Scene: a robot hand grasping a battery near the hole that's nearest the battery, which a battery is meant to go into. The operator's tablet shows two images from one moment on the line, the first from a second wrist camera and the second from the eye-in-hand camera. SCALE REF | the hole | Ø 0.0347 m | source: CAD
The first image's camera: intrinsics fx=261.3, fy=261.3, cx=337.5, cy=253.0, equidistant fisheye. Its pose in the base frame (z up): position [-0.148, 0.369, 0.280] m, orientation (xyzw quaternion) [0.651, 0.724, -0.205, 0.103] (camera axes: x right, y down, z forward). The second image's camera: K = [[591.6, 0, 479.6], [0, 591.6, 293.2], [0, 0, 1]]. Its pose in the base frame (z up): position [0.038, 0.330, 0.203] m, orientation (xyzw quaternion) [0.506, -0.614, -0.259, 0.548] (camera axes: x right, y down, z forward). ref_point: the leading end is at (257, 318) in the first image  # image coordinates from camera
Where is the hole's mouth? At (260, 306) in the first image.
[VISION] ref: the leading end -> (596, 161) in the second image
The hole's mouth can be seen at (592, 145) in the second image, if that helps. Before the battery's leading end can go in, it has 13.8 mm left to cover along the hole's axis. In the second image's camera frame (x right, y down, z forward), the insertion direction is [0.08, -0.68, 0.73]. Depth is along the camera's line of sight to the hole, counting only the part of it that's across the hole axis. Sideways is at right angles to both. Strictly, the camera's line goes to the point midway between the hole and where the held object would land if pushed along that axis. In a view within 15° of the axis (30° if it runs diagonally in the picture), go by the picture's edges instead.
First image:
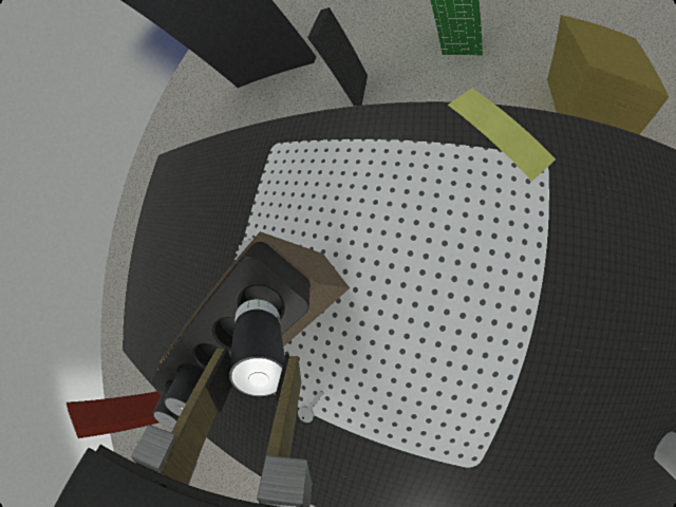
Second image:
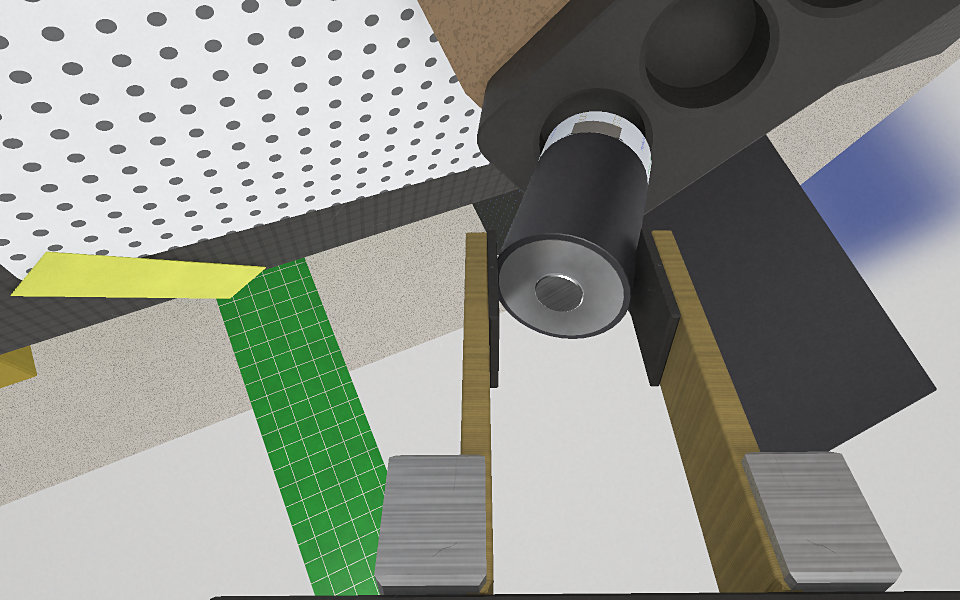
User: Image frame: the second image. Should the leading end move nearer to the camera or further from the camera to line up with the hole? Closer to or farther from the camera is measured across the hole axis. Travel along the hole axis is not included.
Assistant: Further
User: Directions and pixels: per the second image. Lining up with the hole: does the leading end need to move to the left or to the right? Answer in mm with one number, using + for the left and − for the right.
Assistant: 0.6
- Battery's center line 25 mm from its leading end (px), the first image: (257, 339)
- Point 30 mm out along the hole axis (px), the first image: (252, 329)
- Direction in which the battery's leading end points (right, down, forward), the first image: [-0.26, -0.33, 0.91]
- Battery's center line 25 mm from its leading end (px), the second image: (583, 206)
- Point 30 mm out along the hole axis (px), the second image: (597, 196)
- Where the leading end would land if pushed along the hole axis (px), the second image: (593, 139)
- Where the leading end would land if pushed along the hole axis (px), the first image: (260, 308)
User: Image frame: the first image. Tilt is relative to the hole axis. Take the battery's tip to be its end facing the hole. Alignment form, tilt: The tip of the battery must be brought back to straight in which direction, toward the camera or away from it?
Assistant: The tip must be brought back 5° toward the camera.
